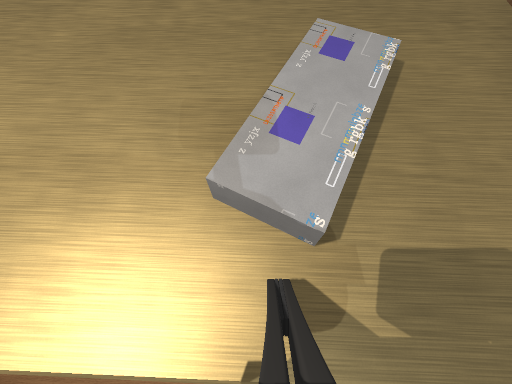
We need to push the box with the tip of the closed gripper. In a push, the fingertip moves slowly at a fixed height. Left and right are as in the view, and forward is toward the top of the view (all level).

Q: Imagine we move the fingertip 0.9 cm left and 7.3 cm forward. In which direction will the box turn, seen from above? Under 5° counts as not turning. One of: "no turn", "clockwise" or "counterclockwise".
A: clockwise

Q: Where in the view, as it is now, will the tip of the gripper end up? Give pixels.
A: [258, 162]

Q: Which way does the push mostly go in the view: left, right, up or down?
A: up

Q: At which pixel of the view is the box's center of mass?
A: [316, 111]
